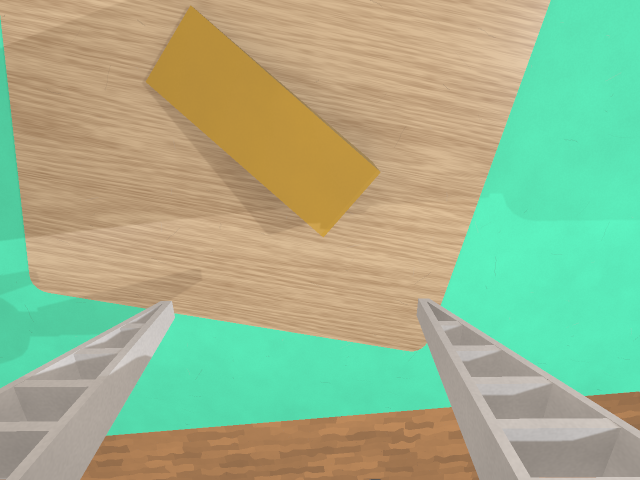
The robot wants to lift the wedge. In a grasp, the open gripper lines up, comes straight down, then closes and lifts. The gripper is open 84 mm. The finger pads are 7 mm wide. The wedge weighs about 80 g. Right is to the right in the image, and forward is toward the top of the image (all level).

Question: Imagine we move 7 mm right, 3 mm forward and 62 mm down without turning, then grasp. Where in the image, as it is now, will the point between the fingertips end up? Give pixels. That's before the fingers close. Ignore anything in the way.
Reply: (317, 235)

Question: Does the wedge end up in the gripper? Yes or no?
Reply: No

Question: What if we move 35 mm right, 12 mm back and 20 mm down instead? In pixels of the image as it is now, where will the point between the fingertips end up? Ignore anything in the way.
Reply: (385, 308)

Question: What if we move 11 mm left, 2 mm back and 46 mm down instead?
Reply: (279, 258)

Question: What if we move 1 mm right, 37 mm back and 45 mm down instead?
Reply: (306, 323)

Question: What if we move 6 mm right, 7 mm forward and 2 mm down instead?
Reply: (313, 288)
